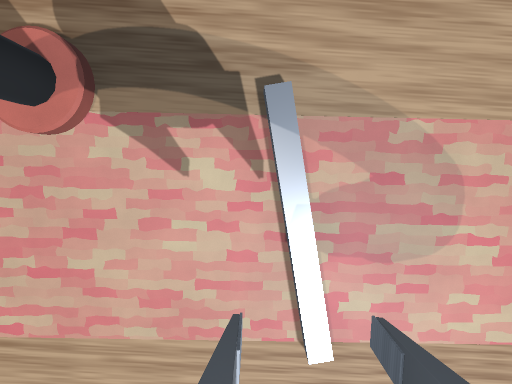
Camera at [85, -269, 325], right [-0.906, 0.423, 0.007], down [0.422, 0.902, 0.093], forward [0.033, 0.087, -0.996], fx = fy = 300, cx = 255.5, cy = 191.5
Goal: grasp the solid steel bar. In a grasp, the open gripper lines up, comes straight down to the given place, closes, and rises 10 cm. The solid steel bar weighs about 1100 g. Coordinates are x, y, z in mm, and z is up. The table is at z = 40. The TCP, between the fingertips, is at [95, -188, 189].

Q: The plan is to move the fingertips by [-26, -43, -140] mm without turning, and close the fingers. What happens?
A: It swings in the fingers, since they grip too far from its center of mass.

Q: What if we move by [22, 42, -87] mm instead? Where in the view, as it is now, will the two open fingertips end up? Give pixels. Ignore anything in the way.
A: [243, 324] and [322, 326]

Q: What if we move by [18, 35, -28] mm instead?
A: [242, 365] and [347, 368]
